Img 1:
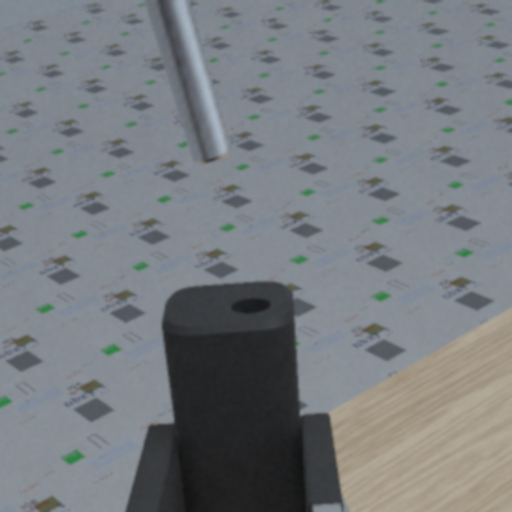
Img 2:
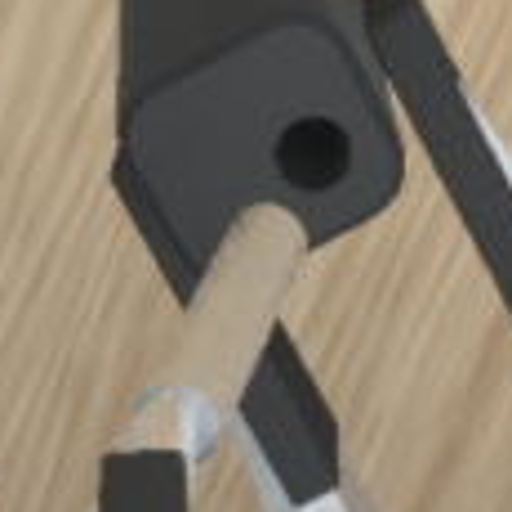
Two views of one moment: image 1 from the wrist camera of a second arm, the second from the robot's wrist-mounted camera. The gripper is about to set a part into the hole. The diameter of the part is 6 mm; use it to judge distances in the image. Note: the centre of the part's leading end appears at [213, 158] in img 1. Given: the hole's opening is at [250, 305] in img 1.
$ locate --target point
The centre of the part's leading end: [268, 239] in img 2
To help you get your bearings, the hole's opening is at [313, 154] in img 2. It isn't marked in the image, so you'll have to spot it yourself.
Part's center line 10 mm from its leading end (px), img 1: [192, 87]
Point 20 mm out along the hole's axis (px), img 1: [240, 175]
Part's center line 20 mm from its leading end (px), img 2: [218, 341]
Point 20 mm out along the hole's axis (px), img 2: [327, 234]
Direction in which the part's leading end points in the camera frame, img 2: [0.20, -0.49, 0.85]
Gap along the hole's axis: 22.0 mm
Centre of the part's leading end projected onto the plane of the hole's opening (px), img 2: [257, 150]
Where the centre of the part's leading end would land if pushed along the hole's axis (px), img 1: [226, 301]
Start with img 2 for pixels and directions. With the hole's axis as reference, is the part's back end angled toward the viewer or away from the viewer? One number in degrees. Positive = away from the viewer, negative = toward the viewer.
0
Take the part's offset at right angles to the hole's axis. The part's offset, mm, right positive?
-4.5 mm
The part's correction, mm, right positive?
4.5 mm
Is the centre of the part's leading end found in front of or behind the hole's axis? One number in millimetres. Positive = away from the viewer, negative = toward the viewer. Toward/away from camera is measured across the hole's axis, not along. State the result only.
-1.0
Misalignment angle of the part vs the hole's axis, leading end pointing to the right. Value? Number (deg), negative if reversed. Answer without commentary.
13
